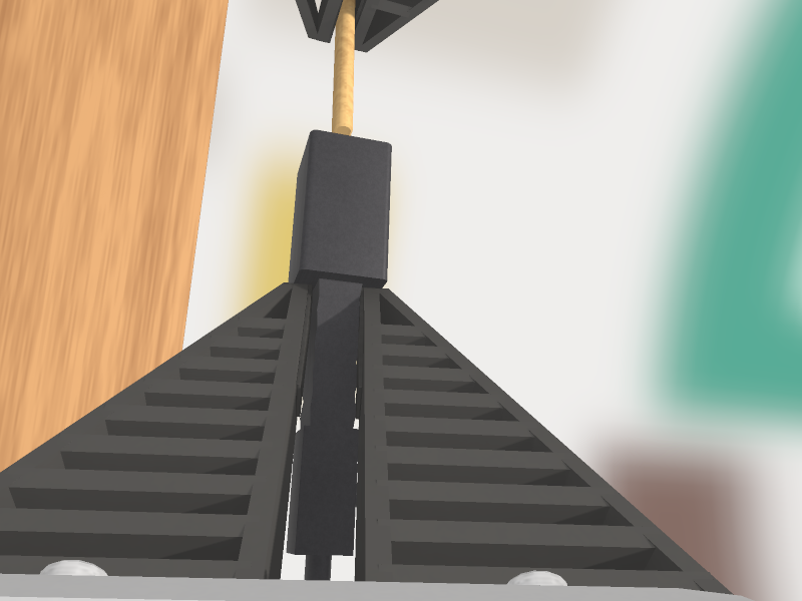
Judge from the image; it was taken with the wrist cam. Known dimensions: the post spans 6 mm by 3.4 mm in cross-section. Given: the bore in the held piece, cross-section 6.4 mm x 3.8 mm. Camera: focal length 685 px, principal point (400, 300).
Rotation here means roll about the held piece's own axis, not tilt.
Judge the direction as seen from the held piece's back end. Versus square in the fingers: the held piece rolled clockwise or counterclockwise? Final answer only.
Clockwise
